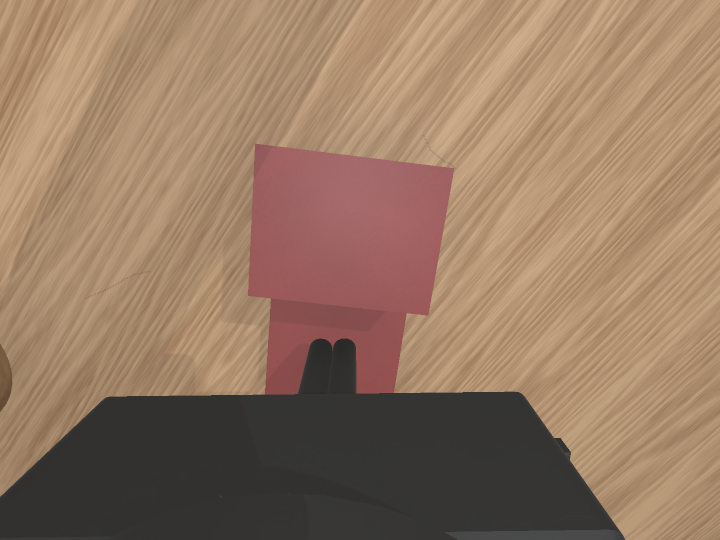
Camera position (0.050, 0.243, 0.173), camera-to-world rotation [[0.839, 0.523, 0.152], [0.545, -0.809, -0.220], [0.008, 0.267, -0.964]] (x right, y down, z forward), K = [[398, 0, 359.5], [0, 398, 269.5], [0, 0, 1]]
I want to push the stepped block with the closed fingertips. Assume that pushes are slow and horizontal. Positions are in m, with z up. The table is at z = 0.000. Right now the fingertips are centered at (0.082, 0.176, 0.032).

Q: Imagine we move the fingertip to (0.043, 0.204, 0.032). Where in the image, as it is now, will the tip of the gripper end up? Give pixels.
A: (280, 244)

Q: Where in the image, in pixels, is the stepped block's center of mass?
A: (344, 262)

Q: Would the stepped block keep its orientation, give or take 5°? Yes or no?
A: No
